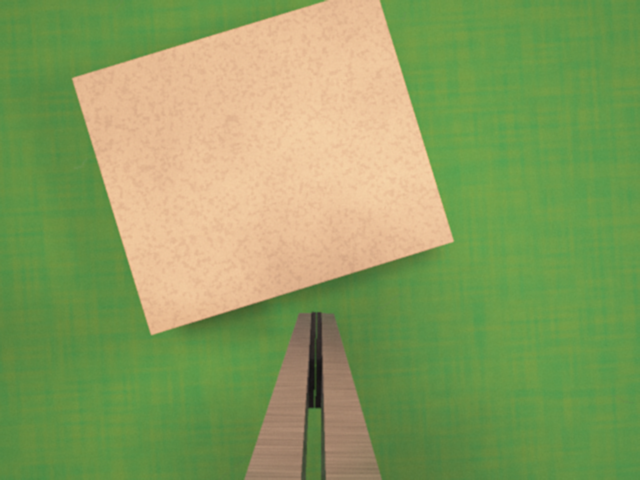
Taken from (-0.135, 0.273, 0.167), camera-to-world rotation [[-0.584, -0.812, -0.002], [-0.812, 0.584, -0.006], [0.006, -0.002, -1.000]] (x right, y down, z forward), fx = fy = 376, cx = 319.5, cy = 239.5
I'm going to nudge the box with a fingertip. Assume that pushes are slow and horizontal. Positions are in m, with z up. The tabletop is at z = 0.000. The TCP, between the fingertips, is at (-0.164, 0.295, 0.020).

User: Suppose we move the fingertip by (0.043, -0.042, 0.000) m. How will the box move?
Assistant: It slides, and turns counterclockwise by about 25° (seen from above).

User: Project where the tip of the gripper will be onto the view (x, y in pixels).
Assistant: (338, 180)

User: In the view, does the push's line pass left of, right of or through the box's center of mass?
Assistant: Right of it

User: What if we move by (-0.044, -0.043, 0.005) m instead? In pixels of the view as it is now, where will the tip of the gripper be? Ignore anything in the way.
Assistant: (475, 362)
